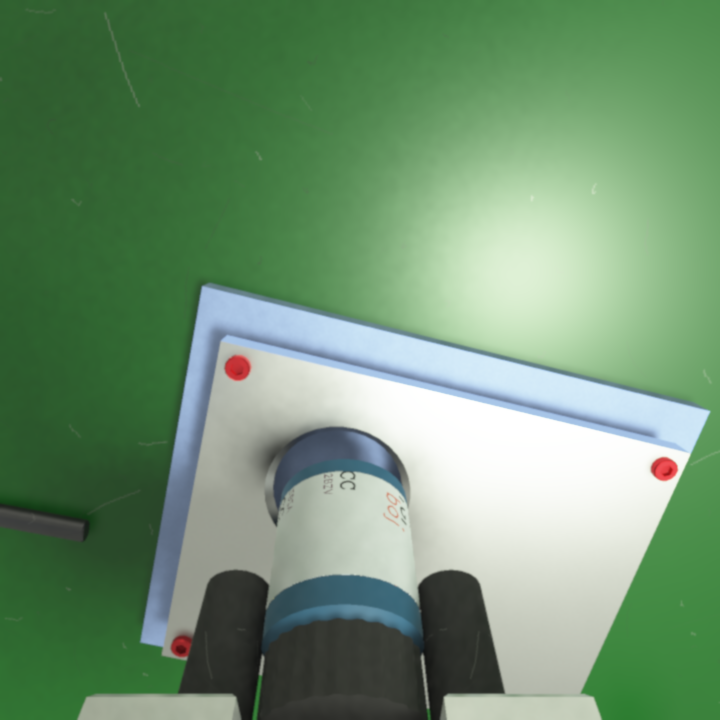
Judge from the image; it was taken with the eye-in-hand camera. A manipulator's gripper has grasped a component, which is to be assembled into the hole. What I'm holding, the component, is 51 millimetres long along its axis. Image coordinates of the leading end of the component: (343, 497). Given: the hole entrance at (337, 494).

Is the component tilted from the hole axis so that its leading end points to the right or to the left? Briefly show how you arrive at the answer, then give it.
Leading end at (343, 497)
30 mm back along its center line: (343, 613)
If it were straight, that would be at (340, 578)
The difference has a component of 4.5 px to the right
At about 5.03 px/mm, that's 4.5 / 5.03 = 0.9 mm
Its tail end leans asin(0.9 / 30) = 2° that way, so its leading end points to the left
=> Left

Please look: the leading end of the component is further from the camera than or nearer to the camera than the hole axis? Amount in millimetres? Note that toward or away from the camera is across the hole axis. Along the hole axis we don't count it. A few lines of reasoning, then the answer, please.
Leading end at (343, 497), hole at (337, 494)
Gap along the axis ≈ 8.8 mm
Pushed straight in, it lands at (344, 480)
Its miss has a component of 14.1 px nearer to the camera
Scale that way ≈ 3.36 px/mm
Offset = 14.1 / 3.36 = 4.2 mm
=> Nearer, 4.2 mm

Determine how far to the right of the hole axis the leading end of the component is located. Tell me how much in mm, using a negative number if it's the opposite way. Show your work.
Leading end at (343, 497), hole at (337, 494)
Gap along the axis ≈ 8.8 mm
Pushed straight in, it lands at (344, 480)
Its miss has a component of 6.3 px to the right
Scale that way ≈ 3.74 px/mm
Offset = 6.3 / 3.74 = 1.7 mm
=> 1.7

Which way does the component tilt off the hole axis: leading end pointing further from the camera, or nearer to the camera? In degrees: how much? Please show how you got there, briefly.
If it were straight, the component would be seen about 30° from end-on
It's seen about 49° from end-on
Its tail end leans 49 - 30 = 19° further from the camera, so its leading end points nearer to the camera
=> Nearer, 19 degrees
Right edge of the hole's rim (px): (402, 497)
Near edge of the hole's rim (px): (340, 433)
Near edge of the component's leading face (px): (346, 459)
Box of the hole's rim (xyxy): [272, 434, 402, 550]
